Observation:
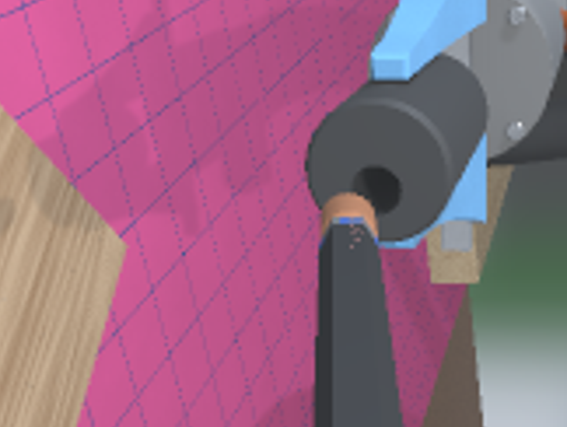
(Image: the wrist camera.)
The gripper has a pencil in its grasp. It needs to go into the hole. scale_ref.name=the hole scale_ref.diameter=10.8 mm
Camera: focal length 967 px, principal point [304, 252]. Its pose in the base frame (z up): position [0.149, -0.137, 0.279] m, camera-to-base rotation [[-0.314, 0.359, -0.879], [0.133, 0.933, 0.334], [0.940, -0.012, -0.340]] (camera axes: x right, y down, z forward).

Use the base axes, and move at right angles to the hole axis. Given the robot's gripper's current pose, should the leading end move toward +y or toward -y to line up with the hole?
+y

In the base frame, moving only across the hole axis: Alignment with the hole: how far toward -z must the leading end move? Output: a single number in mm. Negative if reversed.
+3

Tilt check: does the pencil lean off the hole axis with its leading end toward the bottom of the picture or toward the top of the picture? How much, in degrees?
down, 2 degrees

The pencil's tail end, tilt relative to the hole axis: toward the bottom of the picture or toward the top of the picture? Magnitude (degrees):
up, 2 degrees

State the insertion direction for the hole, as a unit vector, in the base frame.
[-1.00, 0.00, -0.02]

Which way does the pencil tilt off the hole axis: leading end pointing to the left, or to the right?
left

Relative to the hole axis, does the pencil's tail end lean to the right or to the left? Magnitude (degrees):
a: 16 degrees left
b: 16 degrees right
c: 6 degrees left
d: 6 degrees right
b

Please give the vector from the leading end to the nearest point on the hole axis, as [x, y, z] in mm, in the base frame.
[0.0, 4.5, -2.6]

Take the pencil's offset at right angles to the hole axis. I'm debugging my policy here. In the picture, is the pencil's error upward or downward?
Upward

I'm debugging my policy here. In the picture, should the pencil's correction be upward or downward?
Downward

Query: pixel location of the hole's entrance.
[376, 190]

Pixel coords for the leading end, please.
[347, 218]

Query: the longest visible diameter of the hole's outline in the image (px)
52 px

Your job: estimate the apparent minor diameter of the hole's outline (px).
48 px

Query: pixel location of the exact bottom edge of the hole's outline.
[375, 215]

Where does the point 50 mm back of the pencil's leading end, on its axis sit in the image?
[353, 338]

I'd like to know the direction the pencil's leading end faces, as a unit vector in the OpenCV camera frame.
[0.03, -0.34, 0.94]

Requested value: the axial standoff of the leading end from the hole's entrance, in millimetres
30 mm

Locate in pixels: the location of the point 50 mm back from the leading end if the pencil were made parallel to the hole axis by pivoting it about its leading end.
[249, 343]

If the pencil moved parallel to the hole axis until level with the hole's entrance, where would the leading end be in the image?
[386, 169]
